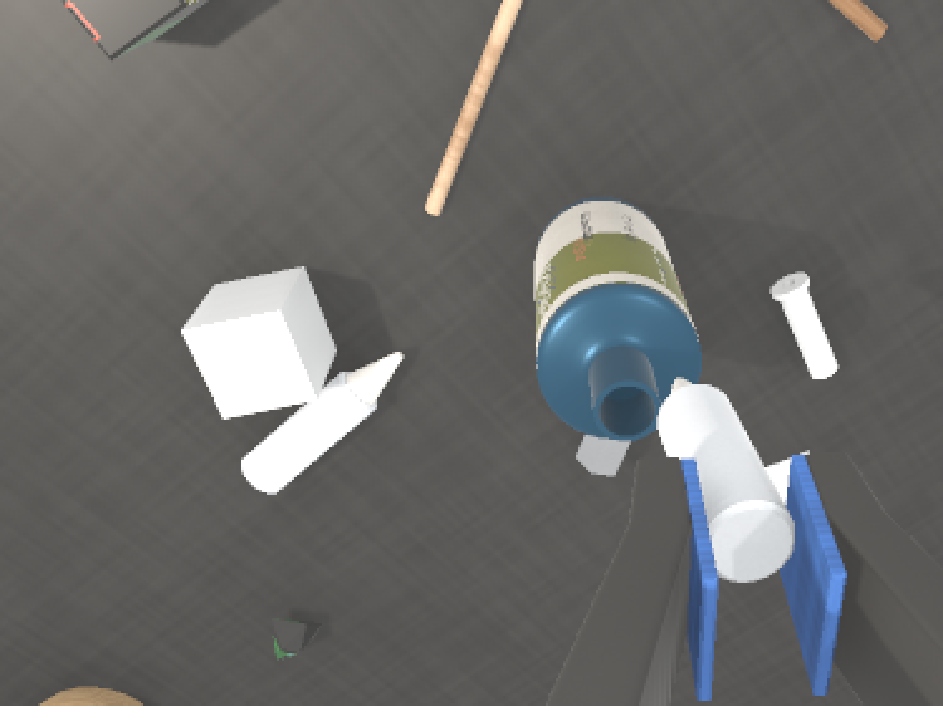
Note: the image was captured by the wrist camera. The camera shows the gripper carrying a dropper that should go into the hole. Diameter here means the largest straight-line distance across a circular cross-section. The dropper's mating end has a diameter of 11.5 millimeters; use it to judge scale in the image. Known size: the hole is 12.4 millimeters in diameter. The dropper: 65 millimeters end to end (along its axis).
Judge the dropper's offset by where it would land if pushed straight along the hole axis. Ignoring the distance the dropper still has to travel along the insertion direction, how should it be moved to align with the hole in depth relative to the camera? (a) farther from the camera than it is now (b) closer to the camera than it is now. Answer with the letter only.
a
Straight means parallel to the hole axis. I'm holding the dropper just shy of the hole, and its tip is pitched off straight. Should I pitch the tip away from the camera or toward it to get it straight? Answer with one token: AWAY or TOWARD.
TOWARD
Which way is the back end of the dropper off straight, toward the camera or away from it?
Toward the camera, by 3°.
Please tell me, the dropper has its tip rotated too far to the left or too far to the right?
Too far to the left.
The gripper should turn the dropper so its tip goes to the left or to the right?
So the tip goes to the right.
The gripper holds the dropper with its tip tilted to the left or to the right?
The tip is tilted to the left.
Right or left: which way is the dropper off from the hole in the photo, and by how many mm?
Right, 12.2 mm
